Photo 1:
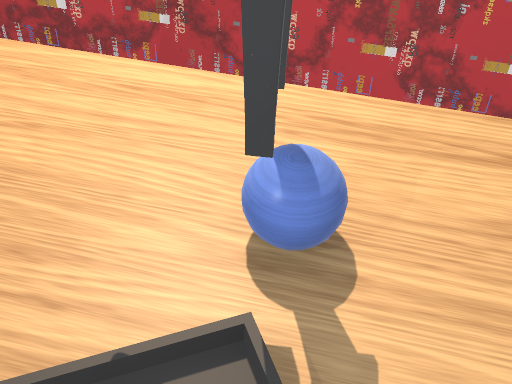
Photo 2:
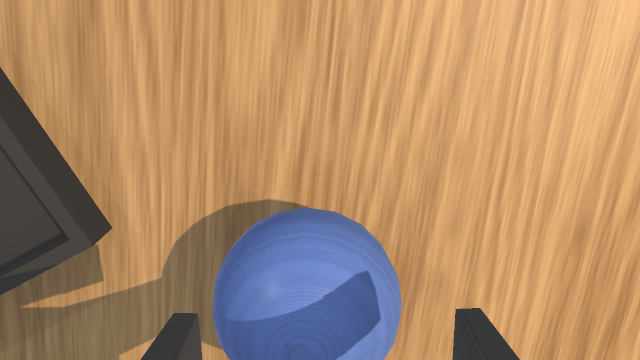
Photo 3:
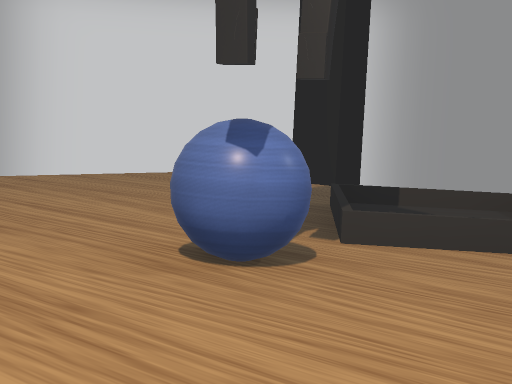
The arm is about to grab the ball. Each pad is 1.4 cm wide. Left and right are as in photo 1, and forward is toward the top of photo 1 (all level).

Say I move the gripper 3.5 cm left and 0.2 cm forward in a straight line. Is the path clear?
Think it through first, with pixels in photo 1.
Path of the gripper's tip: (266, 116) to (201, 113)
Height above the table: 8.0 cm to 8.0 cm
Nothing is in the way.
Answer: Yes.
